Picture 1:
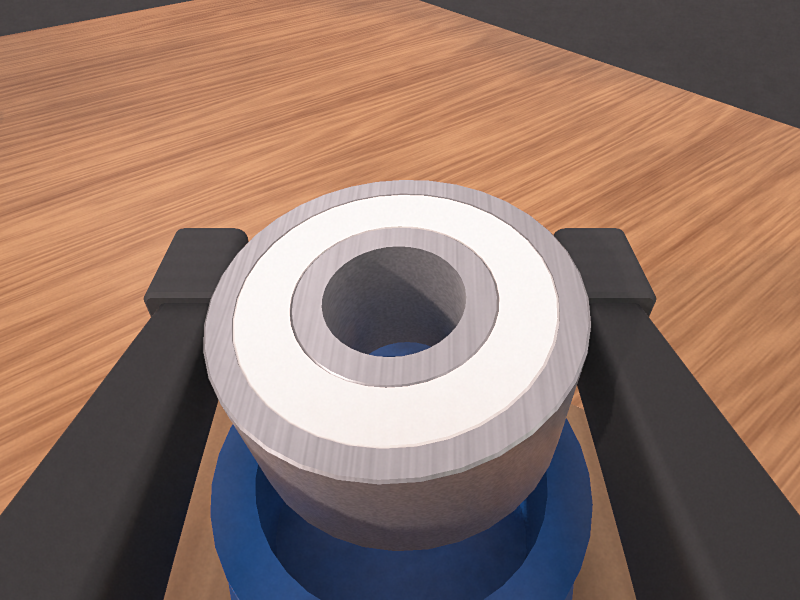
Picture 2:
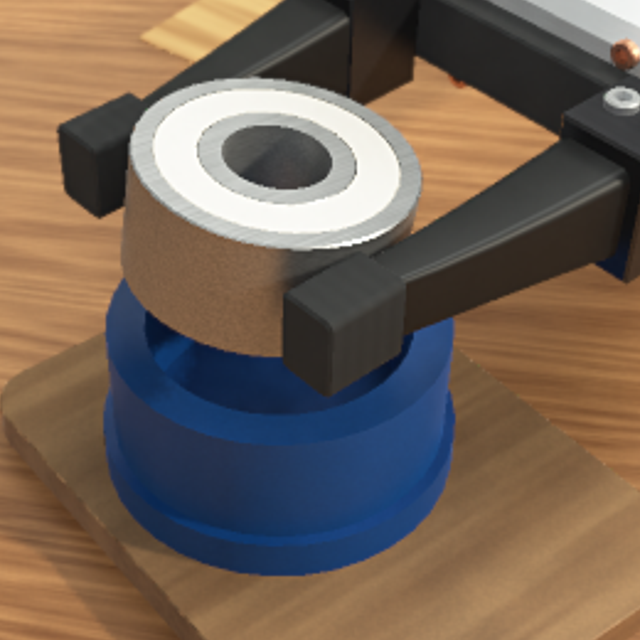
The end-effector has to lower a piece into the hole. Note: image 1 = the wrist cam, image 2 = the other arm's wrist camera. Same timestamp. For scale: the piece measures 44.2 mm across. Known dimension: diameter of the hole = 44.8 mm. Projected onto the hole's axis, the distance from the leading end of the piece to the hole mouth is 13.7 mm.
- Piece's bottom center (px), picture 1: (404, 389)
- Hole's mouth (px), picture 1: (401, 463)
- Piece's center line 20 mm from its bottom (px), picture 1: (393, 299)
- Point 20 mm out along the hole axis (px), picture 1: (401, 382)
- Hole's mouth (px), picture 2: (278, 319)
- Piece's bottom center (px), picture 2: (258, 263)
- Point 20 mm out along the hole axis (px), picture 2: (279, 224)
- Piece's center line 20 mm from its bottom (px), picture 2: (276, 159)
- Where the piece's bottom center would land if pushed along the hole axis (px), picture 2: (259, 328)
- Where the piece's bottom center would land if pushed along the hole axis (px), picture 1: (404, 442)
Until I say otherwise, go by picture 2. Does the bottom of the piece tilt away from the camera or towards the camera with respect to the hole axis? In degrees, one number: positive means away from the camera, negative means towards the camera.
-1
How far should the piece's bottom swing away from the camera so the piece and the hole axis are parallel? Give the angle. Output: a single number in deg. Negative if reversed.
1
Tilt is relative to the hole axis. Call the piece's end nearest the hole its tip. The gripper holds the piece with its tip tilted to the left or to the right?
The tip is tilted to the left.
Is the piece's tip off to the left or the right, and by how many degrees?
The left, 8°
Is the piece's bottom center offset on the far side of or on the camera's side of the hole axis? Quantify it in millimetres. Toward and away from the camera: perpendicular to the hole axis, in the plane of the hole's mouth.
Camera's side, 2 mm
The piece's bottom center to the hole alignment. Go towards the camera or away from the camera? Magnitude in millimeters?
Away, 2 mm
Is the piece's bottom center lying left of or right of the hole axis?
Left
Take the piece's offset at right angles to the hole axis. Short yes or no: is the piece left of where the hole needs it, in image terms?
Yes
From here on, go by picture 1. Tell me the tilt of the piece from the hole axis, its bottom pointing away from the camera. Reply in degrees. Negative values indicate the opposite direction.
7
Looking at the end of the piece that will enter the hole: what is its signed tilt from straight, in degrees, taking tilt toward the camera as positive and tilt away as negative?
-7°
